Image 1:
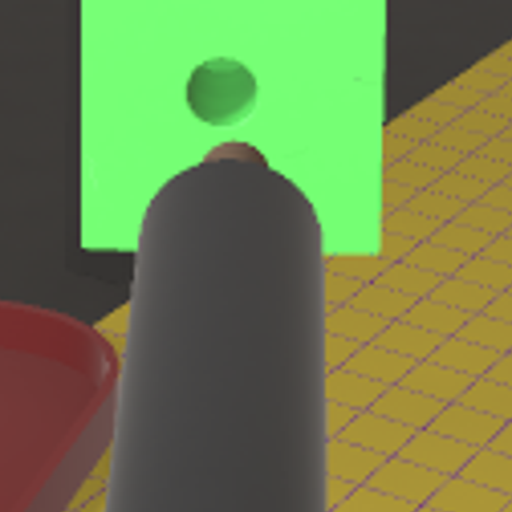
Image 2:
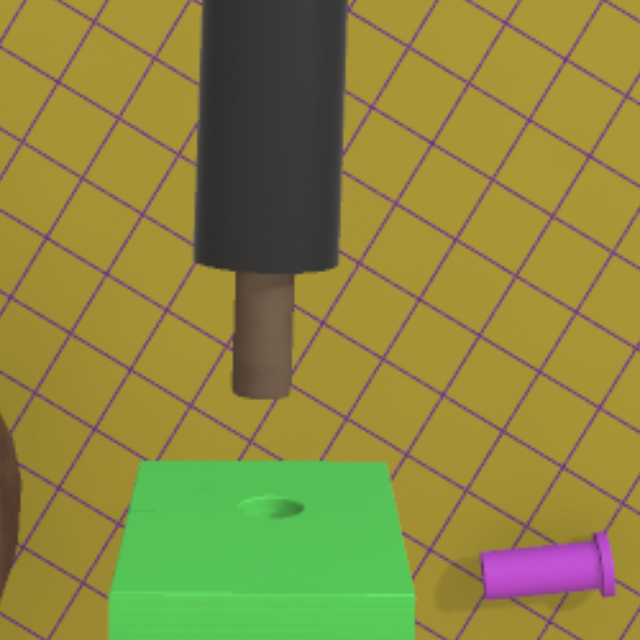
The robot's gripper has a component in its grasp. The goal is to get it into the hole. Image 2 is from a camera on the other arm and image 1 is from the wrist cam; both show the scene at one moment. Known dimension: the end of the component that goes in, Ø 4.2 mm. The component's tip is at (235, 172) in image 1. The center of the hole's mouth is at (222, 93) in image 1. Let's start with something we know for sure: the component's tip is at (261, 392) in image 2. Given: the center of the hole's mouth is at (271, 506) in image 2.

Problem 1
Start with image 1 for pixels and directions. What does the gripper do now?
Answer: Shift the component 0.7 mm to the left and 1.9 mm toward the viewer. Then slide it straight in.
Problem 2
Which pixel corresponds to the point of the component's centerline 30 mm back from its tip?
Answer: (220, 439)
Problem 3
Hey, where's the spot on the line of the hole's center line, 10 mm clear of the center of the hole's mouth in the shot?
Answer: (222, 158)
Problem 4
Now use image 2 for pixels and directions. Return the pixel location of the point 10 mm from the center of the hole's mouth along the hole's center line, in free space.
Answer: (272, 364)
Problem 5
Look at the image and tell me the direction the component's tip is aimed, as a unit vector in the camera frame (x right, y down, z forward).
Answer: [-0.04, 1.00, 0.00]
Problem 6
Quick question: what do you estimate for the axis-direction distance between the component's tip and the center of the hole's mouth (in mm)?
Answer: 7.5 mm
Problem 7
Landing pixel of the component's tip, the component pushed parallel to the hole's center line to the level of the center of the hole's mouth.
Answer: (260, 497)
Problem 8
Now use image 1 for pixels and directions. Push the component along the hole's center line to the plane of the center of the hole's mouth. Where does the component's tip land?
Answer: (234, 123)
